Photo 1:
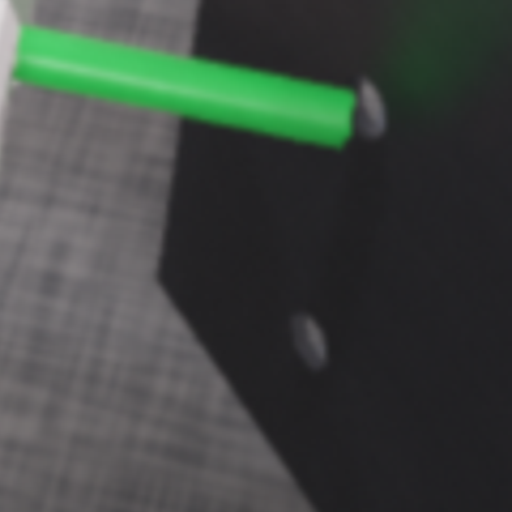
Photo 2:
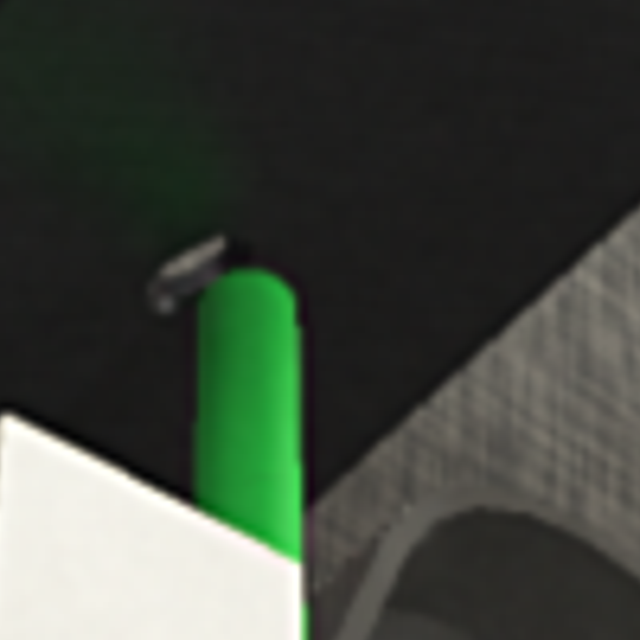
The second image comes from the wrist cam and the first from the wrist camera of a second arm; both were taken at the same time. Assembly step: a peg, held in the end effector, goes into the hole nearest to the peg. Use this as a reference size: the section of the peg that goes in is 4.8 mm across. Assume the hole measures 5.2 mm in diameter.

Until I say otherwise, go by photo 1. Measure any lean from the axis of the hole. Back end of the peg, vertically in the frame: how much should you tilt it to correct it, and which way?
30.8°, down
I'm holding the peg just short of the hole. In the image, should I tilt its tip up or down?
Up
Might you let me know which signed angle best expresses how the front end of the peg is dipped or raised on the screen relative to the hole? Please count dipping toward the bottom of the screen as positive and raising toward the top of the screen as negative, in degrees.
+30.8°
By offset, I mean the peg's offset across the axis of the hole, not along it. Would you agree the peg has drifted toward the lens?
Yes
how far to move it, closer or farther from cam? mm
farther, 1 mm
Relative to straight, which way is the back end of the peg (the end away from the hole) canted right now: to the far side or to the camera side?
Far side
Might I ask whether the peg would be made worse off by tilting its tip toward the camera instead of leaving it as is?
Yes
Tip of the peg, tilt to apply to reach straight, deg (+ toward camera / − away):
-21.0°
